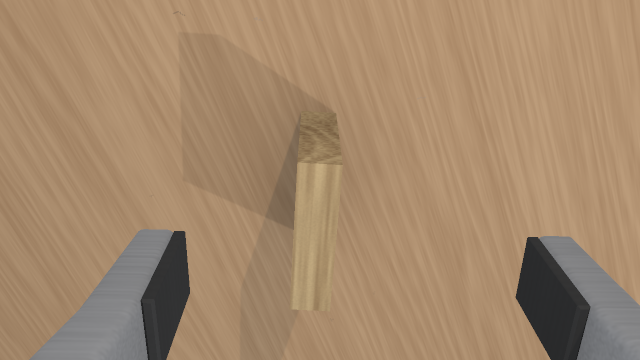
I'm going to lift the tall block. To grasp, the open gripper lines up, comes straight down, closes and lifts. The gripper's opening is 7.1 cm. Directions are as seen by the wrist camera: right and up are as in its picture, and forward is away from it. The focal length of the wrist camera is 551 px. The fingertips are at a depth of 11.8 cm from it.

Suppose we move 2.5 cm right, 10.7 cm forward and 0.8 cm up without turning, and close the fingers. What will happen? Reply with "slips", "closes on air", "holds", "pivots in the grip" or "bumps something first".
bumps something first
